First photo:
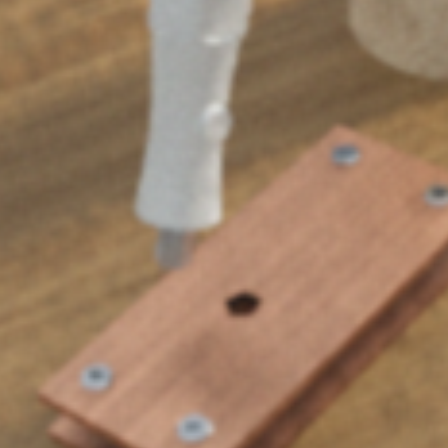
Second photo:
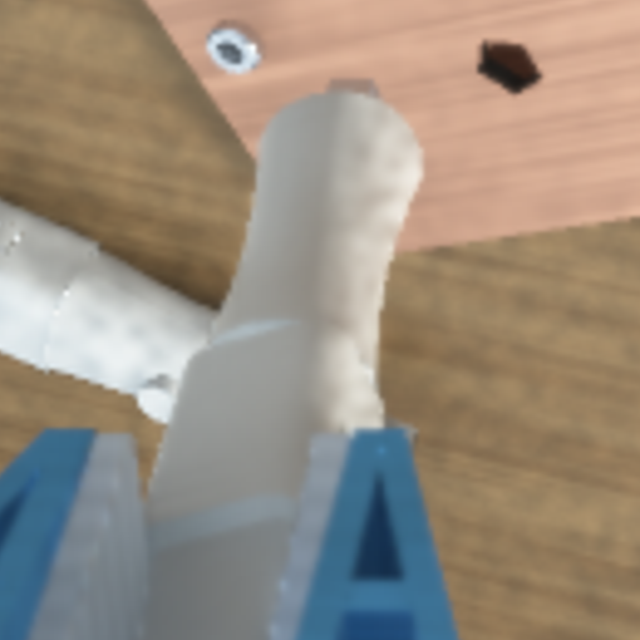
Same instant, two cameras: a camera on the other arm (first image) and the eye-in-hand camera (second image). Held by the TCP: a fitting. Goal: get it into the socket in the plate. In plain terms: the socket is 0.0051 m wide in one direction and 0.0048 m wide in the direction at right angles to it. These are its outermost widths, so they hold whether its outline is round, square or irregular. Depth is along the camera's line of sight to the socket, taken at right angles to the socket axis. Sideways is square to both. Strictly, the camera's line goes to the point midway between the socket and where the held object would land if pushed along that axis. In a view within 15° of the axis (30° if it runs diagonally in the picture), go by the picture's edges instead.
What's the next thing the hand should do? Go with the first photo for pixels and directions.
Swing the fitting's tail end 13.8° left and 15.9° toward the camera, pivoting on its tip. Turn it 6.9° counterclockwise, as seen from its tail end. Shift the fitting 8 mm right. Then slide it straight in.
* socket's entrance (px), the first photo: (242, 304)
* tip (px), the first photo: (172, 262)
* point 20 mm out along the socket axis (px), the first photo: (225, 184)
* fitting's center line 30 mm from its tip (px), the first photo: (196, 34)
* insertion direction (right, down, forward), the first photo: [0.05, 0.63, 0.78]
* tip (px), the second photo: (354, 101)
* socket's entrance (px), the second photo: (508, 66)
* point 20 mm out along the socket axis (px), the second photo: (390, 267)
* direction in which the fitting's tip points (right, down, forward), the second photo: [0.00, -0.42, 0.91]
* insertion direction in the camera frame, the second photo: [0.31, -0.55, 0.77]
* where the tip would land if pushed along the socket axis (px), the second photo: (407, 18)
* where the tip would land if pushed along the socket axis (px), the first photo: (181, 313)
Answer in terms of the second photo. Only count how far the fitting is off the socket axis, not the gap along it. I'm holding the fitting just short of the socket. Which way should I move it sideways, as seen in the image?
Right.
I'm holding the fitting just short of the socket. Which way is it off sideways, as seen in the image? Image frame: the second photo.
Left.
